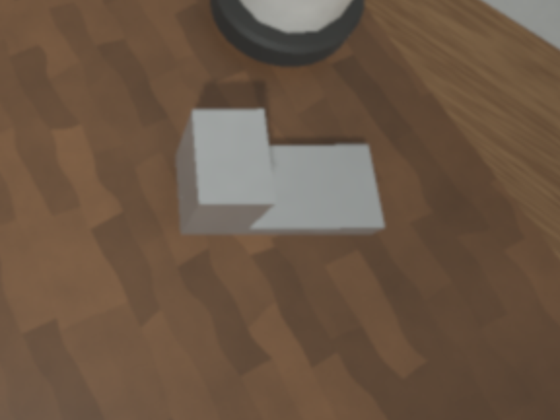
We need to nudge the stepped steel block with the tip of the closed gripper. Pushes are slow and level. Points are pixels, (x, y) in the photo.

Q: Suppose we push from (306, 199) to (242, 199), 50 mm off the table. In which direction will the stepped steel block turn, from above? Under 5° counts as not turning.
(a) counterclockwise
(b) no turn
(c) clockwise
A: c

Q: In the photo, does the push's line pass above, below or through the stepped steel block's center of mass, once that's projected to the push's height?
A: Below it

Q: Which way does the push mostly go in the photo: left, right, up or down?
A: left
